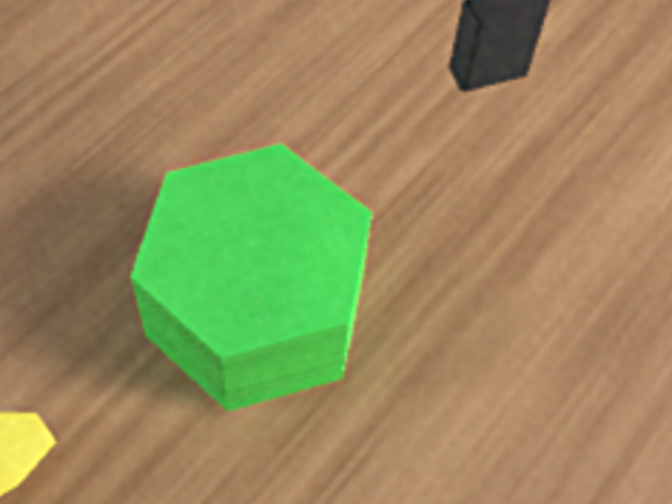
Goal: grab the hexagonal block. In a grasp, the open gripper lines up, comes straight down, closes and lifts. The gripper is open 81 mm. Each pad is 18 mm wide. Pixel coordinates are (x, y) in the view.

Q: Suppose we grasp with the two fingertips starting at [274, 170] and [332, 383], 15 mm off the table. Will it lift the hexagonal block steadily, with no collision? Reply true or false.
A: true
